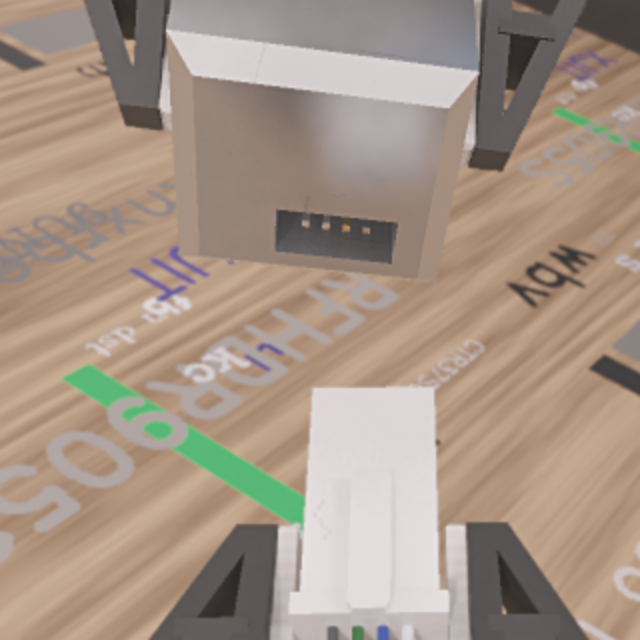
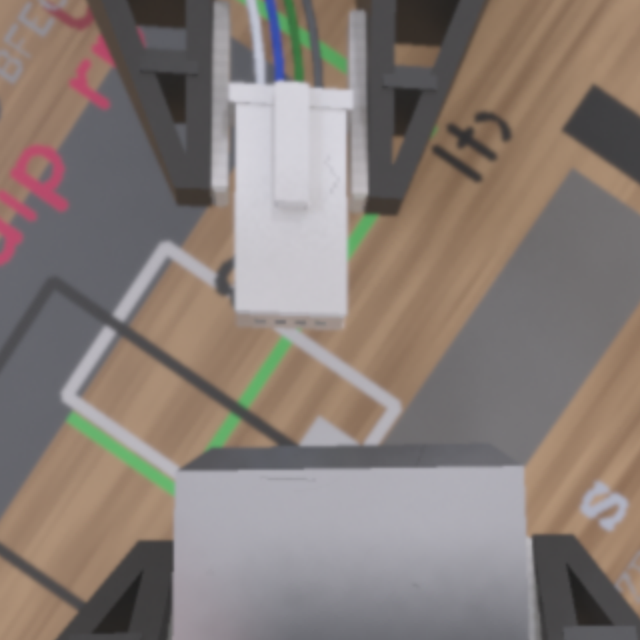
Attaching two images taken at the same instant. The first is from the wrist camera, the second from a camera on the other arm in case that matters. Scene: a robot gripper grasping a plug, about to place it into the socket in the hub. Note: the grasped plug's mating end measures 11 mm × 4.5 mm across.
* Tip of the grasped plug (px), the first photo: (374, 401)
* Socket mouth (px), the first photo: (335, 237)
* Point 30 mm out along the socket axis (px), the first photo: (322, 482)
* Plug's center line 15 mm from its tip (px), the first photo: (372, 536)
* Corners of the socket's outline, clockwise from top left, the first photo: (276, 209), (398, 222), (391, 263), (274, 251)
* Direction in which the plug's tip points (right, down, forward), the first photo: [-0.02, -0.82, 0.57]
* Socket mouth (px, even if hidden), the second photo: (334, 481)
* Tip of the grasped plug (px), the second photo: (290, 322)
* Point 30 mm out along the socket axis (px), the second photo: (332, 178)
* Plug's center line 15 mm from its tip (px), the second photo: (290, 180)
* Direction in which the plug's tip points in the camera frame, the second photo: [0.02, 0.99, -0.14]
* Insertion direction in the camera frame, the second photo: [0.02, 0.99, -0.14]
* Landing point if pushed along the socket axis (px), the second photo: (290, 489)
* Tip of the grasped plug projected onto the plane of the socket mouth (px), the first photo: (376, 275)

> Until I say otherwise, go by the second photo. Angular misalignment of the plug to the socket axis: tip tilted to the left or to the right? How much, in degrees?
0.0°

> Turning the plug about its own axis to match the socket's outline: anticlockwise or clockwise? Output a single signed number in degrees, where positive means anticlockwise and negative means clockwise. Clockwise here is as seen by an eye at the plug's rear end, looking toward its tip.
-8.2

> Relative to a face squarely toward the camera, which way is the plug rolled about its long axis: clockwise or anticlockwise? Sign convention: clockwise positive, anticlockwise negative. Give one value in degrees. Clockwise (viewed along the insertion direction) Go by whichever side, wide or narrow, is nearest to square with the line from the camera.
-2.3

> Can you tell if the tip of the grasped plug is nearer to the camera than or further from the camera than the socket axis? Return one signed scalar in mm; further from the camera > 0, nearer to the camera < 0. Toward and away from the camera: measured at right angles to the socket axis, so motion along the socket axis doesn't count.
4.7

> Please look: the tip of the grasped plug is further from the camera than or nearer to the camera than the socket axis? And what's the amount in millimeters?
4.7 mm further
